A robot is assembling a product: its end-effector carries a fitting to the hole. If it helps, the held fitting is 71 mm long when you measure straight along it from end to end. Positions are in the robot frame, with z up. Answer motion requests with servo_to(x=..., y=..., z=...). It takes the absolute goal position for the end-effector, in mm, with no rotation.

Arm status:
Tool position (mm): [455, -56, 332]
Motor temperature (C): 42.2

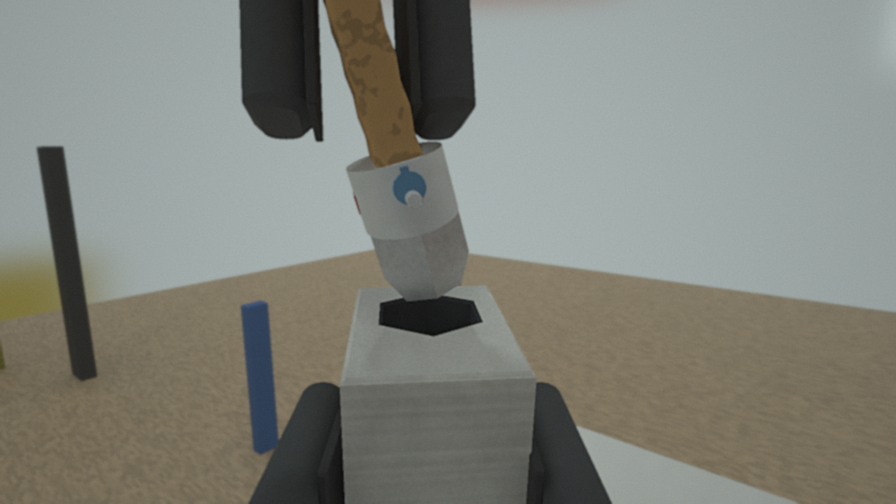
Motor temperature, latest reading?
42.2 C
